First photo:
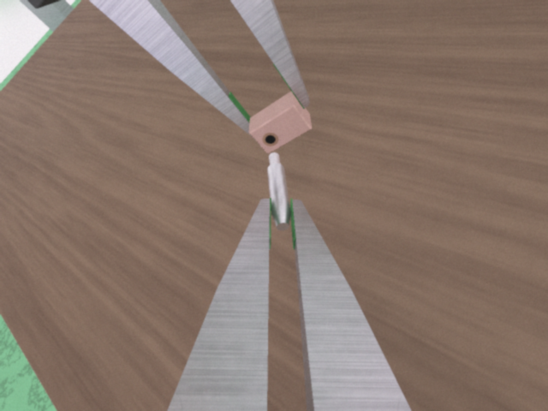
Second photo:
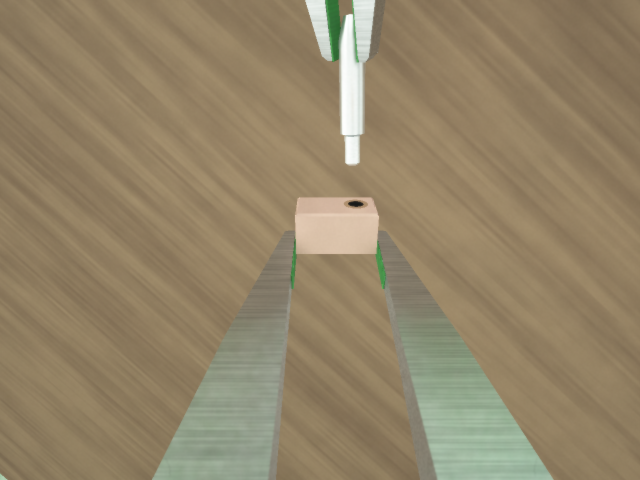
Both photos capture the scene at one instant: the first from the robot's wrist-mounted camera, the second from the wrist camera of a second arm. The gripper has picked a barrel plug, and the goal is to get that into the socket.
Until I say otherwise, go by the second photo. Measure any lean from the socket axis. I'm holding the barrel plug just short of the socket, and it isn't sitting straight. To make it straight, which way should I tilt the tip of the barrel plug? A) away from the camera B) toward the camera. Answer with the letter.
A
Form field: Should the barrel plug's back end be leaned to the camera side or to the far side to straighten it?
The back end should be leaned 5° to the camera side.
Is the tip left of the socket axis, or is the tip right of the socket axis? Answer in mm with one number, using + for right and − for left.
-1.8
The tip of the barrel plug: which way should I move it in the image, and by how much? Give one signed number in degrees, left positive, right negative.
2°
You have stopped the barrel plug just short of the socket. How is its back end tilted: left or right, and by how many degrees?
Left, 2°
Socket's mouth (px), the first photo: (270, 139)
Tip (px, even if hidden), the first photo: (273, 155)
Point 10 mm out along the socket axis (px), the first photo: (270, 150)
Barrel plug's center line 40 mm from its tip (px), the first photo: (281, 213)
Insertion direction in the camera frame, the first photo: [0.00, -0.72, 0.70]
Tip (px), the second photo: (352, 164)
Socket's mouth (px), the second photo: (355, 204)
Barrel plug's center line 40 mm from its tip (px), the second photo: (352, 42)
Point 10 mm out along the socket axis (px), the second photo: (356, 178)
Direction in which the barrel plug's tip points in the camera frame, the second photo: [0.03, 0.93, 0.36]
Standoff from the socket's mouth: 15.0 mm
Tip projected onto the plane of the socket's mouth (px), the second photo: (351, 203)
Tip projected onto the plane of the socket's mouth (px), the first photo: (273, 139)
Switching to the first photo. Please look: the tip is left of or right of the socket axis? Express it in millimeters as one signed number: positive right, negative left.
1.9
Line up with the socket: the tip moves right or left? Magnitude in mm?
Left, 1.9 mm
